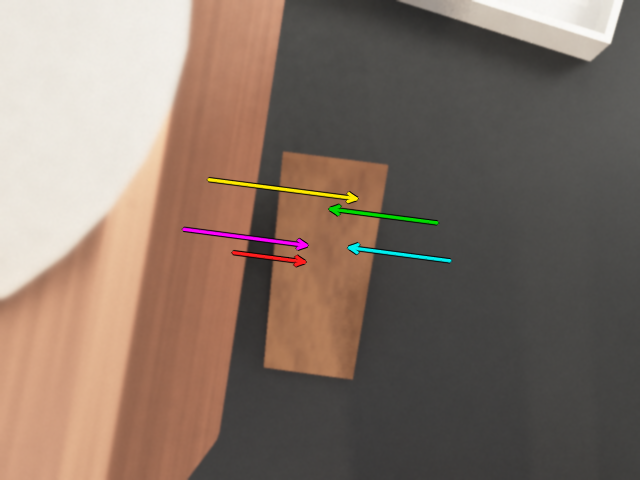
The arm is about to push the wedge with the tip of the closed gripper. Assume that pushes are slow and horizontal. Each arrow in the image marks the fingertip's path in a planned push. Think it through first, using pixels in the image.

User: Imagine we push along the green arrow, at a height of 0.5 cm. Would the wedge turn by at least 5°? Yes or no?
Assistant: Center of mass: (324, 247)
Path: (436, 222) to (331, 209)
Looking along the push, its line passes 1.7 cm right of the center of mass.
Pushing on the right turns it counterclockwise.
Answer: Yes
